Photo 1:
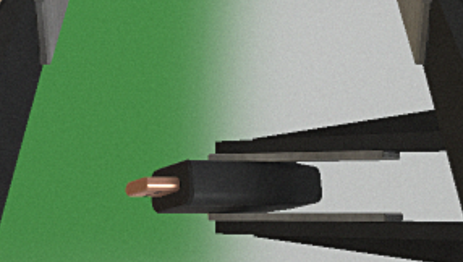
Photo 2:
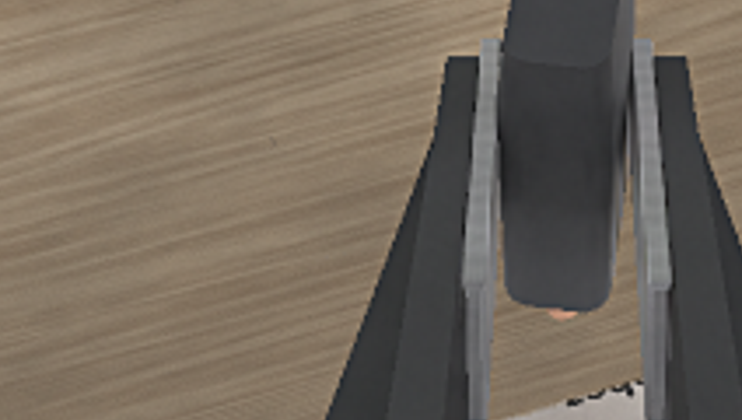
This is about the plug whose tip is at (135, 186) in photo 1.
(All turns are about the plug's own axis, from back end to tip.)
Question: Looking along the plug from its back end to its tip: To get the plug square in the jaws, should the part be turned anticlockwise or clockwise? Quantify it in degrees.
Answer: 8° anticlockwise
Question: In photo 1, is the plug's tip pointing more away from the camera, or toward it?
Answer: toward
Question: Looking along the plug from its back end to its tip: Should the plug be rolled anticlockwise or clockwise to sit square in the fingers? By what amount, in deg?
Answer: 8° anticlockwise
